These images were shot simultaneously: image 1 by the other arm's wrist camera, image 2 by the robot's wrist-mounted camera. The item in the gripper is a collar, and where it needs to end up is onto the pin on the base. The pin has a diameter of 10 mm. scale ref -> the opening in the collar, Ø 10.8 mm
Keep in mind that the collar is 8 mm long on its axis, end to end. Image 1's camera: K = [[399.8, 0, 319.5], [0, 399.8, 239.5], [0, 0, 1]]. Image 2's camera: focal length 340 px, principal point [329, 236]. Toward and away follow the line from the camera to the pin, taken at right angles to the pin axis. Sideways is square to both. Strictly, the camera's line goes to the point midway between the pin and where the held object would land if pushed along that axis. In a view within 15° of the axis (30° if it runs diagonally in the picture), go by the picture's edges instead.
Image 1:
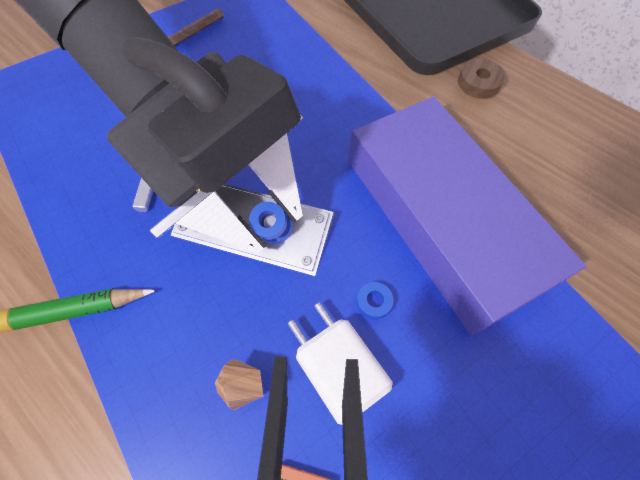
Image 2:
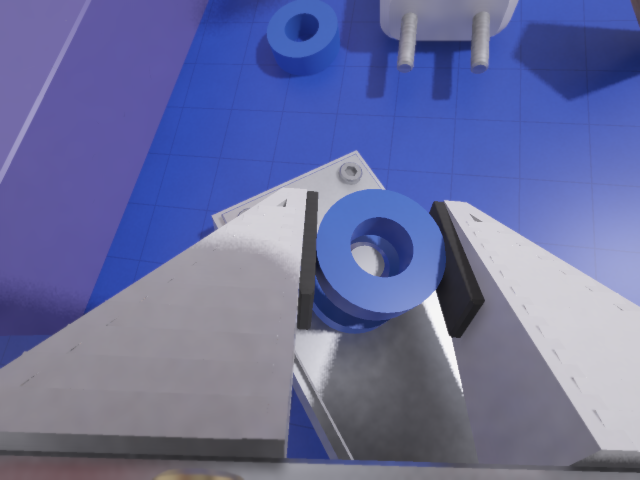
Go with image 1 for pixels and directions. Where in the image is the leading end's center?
[269, 222]
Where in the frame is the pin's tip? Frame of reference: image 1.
[271, 221]
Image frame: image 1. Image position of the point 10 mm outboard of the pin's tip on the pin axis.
[268, 217]
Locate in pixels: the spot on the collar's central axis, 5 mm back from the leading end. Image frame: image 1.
[268, 220]
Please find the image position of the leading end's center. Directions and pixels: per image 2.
[371, 261]
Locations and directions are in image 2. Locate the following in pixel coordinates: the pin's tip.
[365, 263]
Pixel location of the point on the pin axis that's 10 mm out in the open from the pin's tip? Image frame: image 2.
[377, 243]
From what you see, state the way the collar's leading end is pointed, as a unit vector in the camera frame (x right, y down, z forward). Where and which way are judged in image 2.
[-0.11, 0.39, 0.92]
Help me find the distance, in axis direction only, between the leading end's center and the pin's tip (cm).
0.12
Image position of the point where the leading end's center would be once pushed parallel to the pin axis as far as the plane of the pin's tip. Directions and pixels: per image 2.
[370, 263]
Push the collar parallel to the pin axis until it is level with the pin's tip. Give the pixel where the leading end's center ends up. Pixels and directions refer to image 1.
[270, 222]
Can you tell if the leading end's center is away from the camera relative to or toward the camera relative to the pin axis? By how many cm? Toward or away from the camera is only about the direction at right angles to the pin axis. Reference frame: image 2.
0.05 cm away
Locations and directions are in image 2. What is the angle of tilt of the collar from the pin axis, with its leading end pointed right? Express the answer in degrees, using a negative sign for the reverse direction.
-1
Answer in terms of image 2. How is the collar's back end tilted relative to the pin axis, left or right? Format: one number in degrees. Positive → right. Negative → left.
+1
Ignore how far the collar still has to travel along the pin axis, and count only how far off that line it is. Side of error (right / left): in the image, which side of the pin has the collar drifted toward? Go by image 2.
Right
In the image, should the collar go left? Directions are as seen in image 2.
Yes
